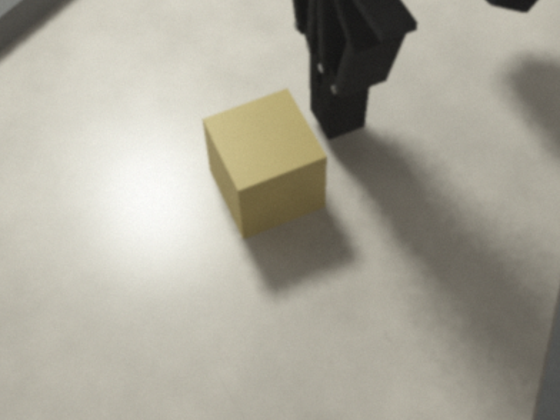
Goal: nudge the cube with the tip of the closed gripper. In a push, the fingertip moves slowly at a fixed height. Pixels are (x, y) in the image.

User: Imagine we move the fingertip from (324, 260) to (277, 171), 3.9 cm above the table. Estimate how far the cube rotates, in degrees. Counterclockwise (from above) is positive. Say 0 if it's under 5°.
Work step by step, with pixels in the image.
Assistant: In the image, it goes mostly up.
The center of mass is at (265, 163). Projected to the push's height, it's at (264, 147).
The push's line passes through the center of mass.
Pushing up, through the center of mass, slides it with almost no turn.
Answer: 0
